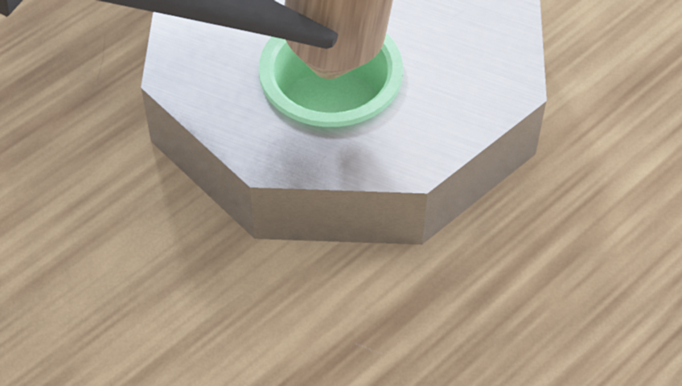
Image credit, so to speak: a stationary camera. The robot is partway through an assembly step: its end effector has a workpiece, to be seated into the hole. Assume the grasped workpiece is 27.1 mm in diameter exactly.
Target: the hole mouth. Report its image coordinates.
[330, 65]

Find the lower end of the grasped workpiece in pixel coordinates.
[328, 65]

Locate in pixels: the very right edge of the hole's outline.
[388, 65]

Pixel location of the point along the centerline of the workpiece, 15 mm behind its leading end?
[333, 31]

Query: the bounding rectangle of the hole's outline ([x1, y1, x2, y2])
[273, 23, 388, 110]

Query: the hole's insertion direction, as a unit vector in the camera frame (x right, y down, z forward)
[-0.01, 0.58, 0.81]

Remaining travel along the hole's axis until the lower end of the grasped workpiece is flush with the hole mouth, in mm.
9 mm

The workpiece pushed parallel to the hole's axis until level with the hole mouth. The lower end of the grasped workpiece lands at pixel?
[328, 87]

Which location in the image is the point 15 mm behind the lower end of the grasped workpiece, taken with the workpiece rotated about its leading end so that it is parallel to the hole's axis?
[328, 27]

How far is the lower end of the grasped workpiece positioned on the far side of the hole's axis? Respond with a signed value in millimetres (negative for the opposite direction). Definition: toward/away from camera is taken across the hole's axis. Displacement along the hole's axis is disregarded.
-8

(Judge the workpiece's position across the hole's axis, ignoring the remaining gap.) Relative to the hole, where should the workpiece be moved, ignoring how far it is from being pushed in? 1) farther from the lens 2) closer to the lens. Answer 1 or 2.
1

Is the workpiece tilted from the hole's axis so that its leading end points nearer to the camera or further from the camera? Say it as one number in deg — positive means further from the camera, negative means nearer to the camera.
4

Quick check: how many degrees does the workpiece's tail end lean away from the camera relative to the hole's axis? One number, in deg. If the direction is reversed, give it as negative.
-4

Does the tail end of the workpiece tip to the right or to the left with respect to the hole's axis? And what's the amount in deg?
Right, 6 degrees

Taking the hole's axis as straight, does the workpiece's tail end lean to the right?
Yes
